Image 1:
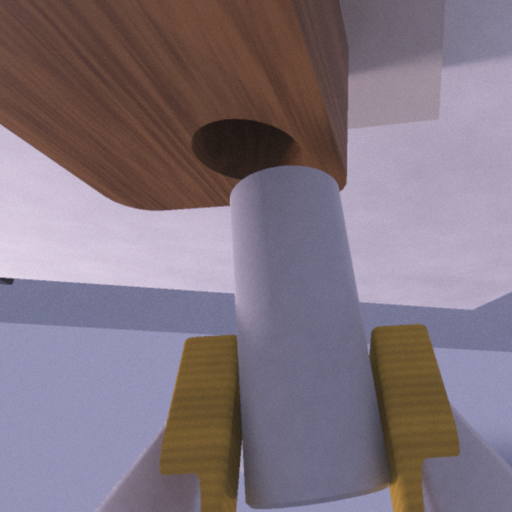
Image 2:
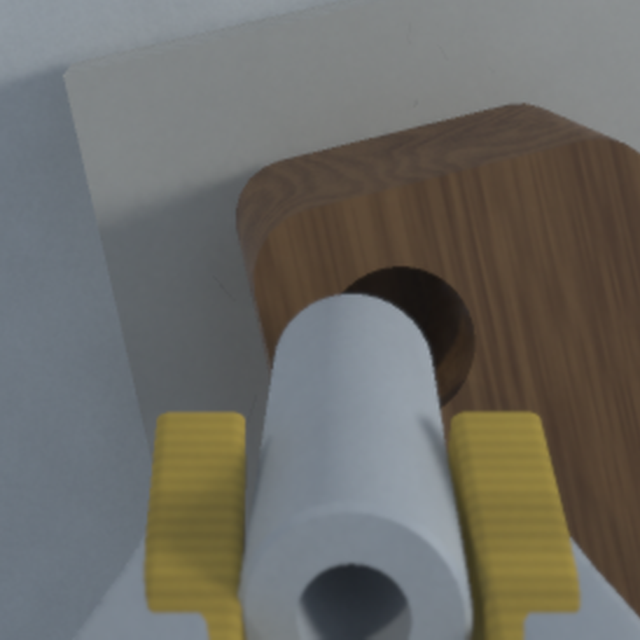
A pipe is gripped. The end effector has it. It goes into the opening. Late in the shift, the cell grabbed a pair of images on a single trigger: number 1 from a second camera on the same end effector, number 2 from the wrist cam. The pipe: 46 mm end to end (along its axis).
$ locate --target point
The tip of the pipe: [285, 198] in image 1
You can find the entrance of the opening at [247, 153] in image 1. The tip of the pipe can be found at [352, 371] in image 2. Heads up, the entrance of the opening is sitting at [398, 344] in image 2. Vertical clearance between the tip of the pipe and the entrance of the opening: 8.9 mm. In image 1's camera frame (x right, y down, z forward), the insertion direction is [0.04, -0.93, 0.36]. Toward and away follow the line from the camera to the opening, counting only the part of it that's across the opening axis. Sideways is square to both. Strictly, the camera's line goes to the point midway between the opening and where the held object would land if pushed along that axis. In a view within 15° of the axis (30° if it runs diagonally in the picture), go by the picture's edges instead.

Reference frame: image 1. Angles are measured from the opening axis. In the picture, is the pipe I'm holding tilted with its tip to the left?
Yes

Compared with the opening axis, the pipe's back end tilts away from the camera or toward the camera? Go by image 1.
toward

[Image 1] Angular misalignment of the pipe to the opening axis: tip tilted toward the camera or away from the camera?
away
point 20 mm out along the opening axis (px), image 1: [236, 255]
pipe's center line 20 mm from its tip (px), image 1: [298, 306]
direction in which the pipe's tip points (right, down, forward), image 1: [-0.13, -0.90, 0.43]
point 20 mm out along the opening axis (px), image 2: [435, 406]
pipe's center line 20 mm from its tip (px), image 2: [353, 456]
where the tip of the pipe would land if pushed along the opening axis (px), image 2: [341, 346]
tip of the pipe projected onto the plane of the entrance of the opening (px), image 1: [288, 155]
